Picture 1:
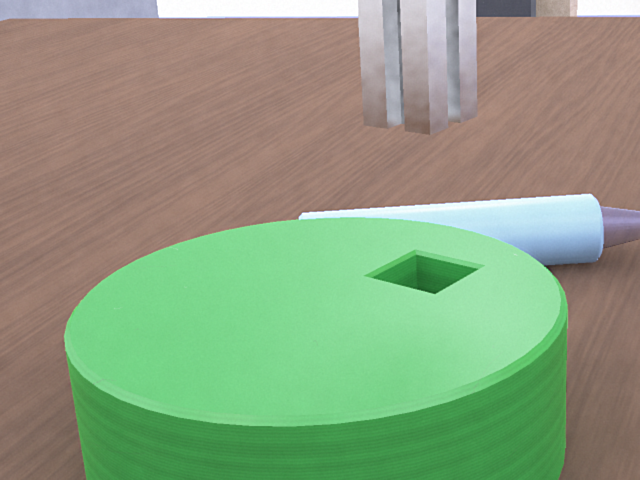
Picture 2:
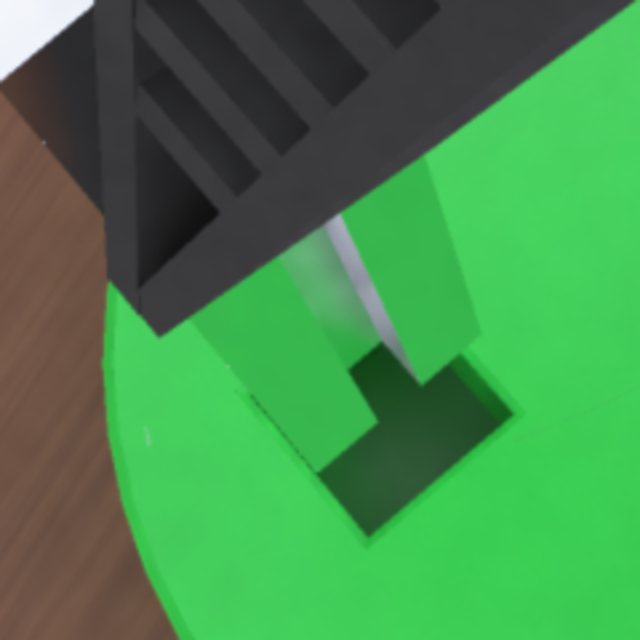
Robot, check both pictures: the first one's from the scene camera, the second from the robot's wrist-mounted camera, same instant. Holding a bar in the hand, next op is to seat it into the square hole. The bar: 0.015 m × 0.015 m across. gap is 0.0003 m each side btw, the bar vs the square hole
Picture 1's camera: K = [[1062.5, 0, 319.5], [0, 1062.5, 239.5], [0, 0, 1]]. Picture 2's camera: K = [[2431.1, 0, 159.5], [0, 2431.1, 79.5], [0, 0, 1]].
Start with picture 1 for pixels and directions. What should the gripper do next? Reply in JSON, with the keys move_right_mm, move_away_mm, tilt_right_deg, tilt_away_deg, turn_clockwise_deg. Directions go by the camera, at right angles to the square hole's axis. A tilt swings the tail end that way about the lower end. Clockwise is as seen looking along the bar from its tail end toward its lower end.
{"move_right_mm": -0.2, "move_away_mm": -0.1, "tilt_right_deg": 0, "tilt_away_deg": 0, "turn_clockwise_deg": 0}
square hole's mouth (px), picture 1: (424, 270)
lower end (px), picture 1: (420, 120)
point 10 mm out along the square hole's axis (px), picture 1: (422, 222)
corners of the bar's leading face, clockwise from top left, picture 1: (363, 125), (412, 108), (477, 116), (430, 134)
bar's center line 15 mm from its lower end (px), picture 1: (418, 39)
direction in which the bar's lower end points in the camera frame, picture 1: [0.06, 0.94, 0.34]
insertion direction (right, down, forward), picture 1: [0.07, 0.94, 0.34]
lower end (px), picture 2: (330, 323)
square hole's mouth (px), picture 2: (378, 402)
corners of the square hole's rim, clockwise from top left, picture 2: (246, 391), (390, 271), (514, 412), (367, 537)
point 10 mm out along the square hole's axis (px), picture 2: (365, 378)
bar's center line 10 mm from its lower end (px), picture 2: (311, 290)
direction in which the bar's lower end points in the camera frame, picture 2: [0.19, 0.31, 0.93]
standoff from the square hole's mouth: 3.0 cm
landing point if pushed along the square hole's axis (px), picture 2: (376, 402)
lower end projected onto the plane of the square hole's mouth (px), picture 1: (425, 270)
